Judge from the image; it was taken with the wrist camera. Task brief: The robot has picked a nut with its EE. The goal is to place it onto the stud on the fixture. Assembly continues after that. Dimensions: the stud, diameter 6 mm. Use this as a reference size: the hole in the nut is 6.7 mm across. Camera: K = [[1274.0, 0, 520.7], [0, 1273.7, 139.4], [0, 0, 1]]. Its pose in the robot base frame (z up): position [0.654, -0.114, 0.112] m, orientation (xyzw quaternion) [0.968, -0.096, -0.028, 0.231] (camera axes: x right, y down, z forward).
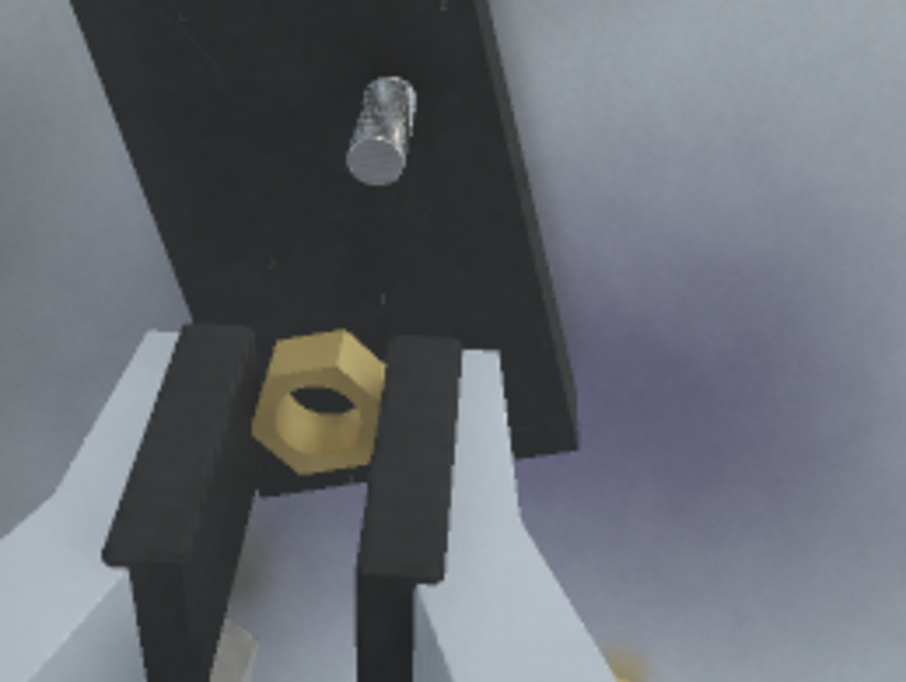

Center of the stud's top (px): x=375, y=162
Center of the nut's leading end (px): x=327, y=381
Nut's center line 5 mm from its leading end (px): x=318, y=420
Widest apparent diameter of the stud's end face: 56 px
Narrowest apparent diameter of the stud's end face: 49 px
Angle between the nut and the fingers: 8°
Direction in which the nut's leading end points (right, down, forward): [0.01, -0.44, 0.90]
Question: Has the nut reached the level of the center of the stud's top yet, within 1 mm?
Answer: No
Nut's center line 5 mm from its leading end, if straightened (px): x=318, y=421
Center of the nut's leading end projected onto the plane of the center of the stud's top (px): x=372, y=187
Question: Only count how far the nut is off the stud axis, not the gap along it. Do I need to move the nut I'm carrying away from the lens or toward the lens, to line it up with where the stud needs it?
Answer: I need to move it toward the lens.
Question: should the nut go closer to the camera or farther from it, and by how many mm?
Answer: closer to the camera, 3.0 mm
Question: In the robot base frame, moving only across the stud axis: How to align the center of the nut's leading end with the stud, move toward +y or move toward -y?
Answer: +y
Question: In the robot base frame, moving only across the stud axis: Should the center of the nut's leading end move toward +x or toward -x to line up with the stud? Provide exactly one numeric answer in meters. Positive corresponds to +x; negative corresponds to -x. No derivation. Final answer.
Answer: 0.0011
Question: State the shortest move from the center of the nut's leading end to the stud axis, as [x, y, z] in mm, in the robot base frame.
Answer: [1.1, 2.8, 0.0]
